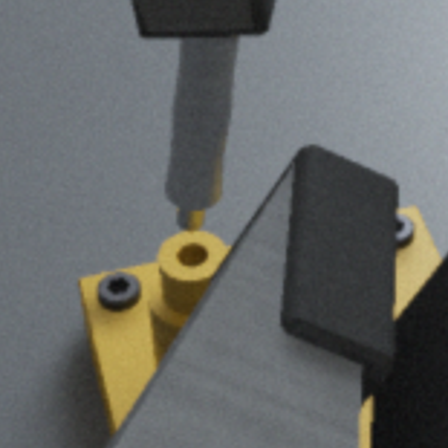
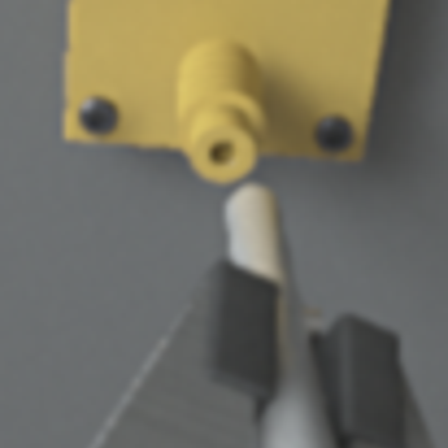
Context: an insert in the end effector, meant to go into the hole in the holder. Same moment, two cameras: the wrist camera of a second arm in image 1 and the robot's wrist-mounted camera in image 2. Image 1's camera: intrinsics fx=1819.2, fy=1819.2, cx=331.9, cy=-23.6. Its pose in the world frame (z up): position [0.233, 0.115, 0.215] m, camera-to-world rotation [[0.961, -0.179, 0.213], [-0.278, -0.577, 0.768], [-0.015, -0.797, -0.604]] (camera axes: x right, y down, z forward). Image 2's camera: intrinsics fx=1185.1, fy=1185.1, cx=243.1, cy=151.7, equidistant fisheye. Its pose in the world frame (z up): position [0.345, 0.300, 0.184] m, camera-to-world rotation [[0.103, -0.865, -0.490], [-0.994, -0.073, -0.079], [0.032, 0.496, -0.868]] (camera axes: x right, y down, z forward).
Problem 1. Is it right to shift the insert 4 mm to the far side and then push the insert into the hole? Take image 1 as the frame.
Not yet. Swing the insert's tail end 8 degrees left, pivoting on its tip. Then make that move, and guide it straight in.
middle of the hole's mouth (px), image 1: (192,255)
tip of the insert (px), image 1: (189,224)
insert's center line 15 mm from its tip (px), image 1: (199,138)
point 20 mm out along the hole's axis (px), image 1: (182,146)
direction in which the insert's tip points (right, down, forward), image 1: [-0.12, 0.80, 0.58]
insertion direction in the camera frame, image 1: [0.01, 0.80, 0.60]
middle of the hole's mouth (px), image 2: (223,154)
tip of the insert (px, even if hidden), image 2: (250,193)
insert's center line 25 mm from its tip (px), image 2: (265,279)
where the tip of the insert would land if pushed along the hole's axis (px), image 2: (248,159)
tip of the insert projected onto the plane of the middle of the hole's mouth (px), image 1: (194,274)
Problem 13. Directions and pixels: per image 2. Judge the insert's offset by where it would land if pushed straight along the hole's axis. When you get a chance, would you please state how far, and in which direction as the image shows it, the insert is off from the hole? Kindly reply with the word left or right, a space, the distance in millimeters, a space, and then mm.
right 4 mm
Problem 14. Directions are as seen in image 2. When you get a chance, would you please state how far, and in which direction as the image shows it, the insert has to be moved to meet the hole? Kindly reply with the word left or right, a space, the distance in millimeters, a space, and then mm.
left 4 mm
